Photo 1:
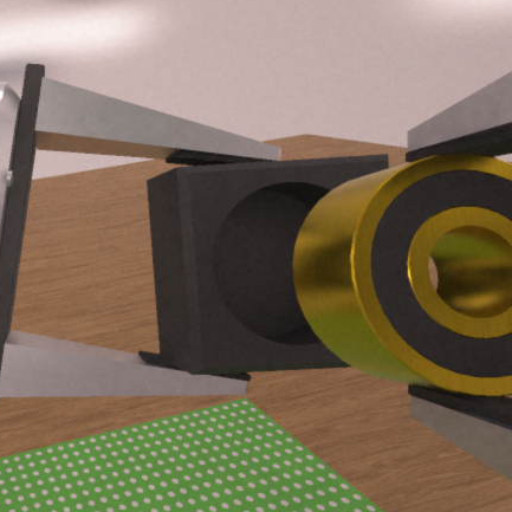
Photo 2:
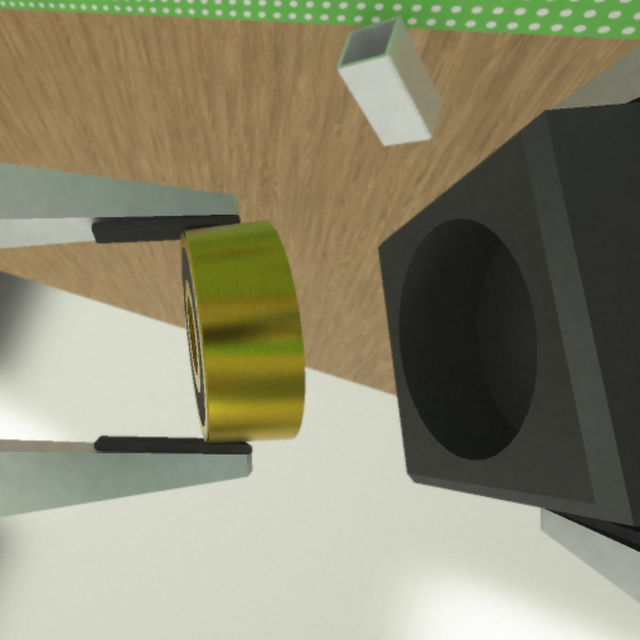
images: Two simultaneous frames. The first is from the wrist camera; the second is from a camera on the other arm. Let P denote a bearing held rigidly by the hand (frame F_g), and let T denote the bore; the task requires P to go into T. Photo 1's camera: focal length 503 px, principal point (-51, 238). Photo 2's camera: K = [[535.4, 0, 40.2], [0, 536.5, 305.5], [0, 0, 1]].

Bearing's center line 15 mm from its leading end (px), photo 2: (195, 335)
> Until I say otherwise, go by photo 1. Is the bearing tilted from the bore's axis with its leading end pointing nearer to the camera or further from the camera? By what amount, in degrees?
Nearer, 1°
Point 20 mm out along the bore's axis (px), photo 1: (352, 263)
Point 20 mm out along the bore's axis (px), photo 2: (336, 339)
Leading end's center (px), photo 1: (397, 275)
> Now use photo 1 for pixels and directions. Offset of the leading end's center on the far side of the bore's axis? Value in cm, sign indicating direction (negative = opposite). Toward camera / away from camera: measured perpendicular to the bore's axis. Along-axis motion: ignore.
0.06
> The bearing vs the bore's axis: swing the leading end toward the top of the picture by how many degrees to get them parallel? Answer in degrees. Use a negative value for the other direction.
4
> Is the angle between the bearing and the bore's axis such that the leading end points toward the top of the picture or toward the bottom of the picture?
Down
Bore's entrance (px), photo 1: (295, 262)
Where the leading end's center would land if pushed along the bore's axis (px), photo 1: (297, 271)
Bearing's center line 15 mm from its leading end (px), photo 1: (472, 271)
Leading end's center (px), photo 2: (273, 328)
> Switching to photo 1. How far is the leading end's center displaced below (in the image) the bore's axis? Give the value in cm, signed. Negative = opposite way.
0.24
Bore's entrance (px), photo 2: (453, 337)
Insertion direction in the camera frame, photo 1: [0.03, 0.04, 1.00]
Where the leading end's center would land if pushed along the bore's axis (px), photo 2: (450, 325)
